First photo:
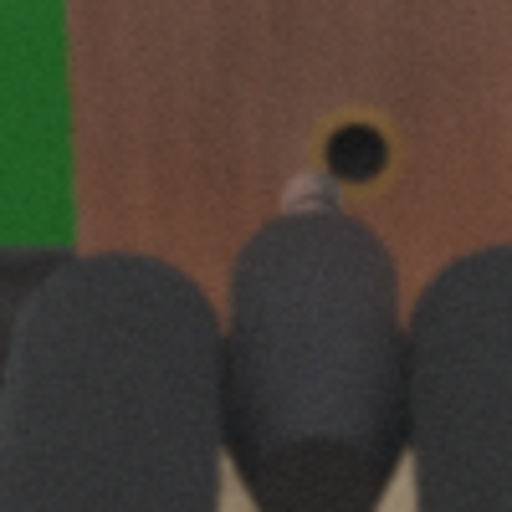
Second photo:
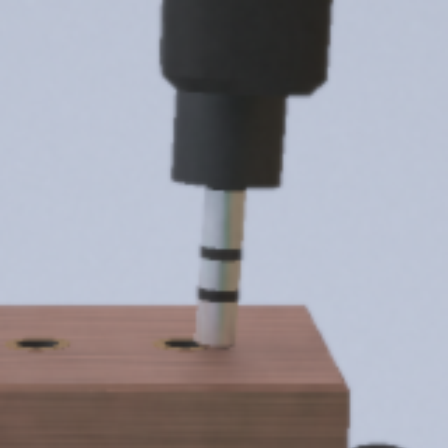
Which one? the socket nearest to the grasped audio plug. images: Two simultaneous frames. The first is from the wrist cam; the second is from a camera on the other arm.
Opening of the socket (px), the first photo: (356, 153)
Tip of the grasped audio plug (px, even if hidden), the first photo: (313, 196)
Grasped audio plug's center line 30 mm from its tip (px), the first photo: (316, 414)
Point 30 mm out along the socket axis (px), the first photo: (368, 333)
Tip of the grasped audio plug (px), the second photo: (214, 347)
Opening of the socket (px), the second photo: (185, 344)
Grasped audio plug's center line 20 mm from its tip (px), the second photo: (230, 109)
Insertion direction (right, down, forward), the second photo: [0.00, 0.96, 0.27]
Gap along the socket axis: 0 mm
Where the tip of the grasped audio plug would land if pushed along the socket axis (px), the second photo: (214, 350)
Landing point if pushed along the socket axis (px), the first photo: (313, 195)
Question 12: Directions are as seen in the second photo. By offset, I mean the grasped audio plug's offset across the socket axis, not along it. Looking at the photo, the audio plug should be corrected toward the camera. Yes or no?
No
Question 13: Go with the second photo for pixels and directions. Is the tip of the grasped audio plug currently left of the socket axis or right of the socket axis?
Right
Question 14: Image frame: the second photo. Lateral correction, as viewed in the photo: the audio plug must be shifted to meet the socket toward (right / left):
Left
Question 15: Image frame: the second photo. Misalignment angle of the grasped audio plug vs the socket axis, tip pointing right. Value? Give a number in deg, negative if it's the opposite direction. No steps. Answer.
-3
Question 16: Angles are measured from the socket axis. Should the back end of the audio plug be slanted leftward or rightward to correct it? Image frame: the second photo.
It should be slanted leftward.
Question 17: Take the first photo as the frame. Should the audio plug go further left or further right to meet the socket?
right
